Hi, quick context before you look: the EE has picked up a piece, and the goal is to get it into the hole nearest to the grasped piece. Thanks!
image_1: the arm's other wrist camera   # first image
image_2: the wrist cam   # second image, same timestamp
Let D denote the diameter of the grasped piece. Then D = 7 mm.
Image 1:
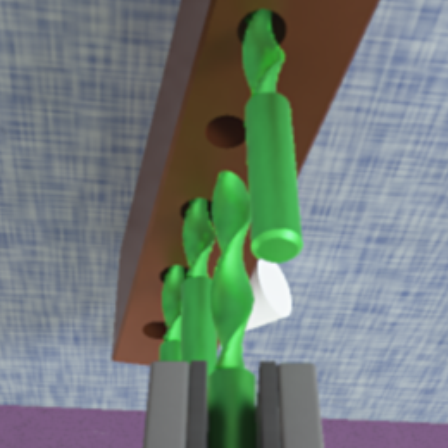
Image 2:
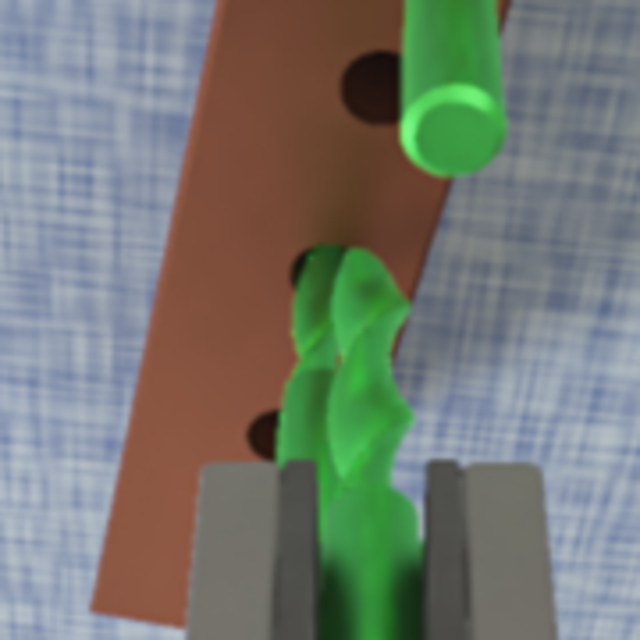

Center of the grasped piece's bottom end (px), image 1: [233, 182]
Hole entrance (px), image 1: [227, 132]
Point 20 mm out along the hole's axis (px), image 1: [228, 207]
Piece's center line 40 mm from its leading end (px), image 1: [231, 398]
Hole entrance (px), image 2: [382, 88]
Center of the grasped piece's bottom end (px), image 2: [371, 277]
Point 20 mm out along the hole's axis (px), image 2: [378, 195]
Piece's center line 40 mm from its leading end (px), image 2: [371, 551]
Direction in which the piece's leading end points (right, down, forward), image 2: [0.00, -0.52, 0.86]
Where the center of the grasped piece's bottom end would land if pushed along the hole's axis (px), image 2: [376, 157]
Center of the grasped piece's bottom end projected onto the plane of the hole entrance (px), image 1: [230, 100]

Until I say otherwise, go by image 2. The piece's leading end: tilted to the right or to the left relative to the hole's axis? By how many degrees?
Left, 1 degree

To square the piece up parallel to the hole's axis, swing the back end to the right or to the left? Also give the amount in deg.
Left, 1 degree

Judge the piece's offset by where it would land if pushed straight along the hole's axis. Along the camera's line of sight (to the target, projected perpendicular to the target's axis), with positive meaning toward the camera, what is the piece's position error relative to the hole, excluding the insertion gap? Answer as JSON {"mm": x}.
{"mm": -7.9}

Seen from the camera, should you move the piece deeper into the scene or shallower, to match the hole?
Shallower

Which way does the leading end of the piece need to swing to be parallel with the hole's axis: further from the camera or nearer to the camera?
Nearer

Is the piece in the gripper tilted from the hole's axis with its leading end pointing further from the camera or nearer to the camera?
Further
